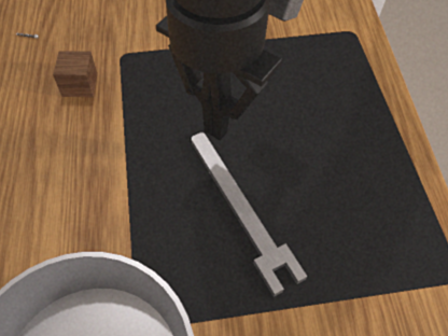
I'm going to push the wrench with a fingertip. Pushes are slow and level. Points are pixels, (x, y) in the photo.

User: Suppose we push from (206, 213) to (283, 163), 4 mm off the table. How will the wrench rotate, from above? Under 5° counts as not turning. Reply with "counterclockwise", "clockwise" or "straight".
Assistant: clockwise
